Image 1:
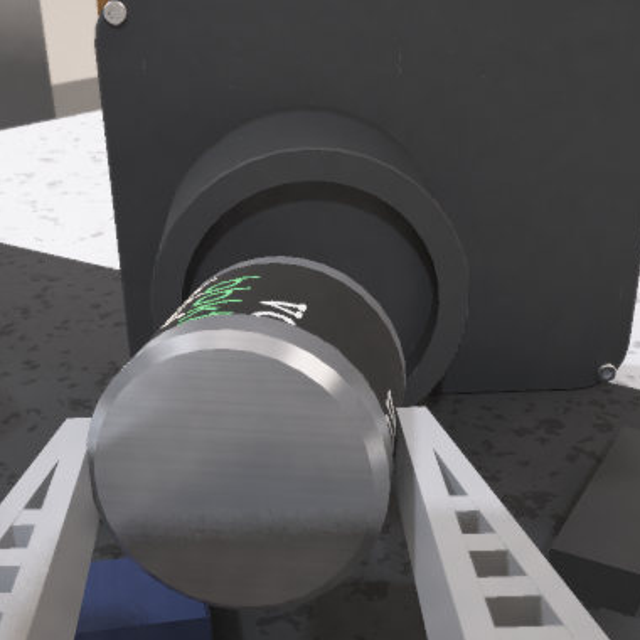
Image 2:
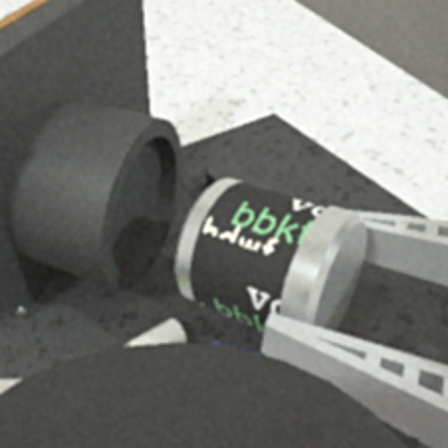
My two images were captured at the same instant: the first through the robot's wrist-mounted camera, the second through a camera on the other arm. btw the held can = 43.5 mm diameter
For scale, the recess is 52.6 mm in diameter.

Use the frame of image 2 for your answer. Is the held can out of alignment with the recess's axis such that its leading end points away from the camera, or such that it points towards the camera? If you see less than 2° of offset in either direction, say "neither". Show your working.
If it were straight, the held can would be seen about 75° from end-on
It's seen about 63° from end-on
Its back end leans 75 - 63 = 12° towards the camera, so its leading end points away from the camera
Final answer: away
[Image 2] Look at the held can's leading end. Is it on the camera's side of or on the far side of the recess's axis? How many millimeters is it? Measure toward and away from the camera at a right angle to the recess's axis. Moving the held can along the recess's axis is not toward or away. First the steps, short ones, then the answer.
Image 2: leading end at [208, 238], recess at [147, 206]
Image 1: leading end at [285, 372], recess at [310, 308]
Let g be the gap along the axis, d the offset away from image 2's camera, and s the offset downward in image 2
s ≈ 5.0 mm
In image 2 it looks 23.4 mm out along the axis: 0.92 g + 0.38 d - 0.01 s = 23.4
In image 1 it looks -5.8 mm across the axis (right is positive): 0.64 d - 0.77 s = -5.8
Solving: g = 26.7 mm, d = -3.0 mm
Final answer: 3.0 mm to the camera's side
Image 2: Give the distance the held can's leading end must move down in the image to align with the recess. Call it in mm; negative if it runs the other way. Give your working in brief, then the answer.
Leading end at [208, 238], recess at [147, 206]
Gap along the axis ≈ 26.6 mm
Pushed straight in, it lands at [140, 218]
Its miss has a component of 13.5 px down in the image
Scale that way ≈ 2.72 px/mm
Offset = 13.5 / 2.72 = 5.0 mm
Final answer: -5.0
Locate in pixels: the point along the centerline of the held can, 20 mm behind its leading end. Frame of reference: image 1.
[265, 413]
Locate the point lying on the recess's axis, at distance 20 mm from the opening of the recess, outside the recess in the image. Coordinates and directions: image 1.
[314, 349]
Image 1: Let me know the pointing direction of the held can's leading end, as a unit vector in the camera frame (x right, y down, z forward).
[0.18, -0.37, 0.91]
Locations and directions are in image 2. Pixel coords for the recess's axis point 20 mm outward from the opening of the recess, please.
[197, 220]
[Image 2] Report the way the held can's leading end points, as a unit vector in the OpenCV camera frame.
[-0.78, -0.29, 0.56]
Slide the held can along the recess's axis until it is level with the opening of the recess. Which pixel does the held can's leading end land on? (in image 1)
[282, 315]
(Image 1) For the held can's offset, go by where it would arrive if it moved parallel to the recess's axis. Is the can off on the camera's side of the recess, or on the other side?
the other side
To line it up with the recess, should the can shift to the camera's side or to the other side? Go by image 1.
the camera's side
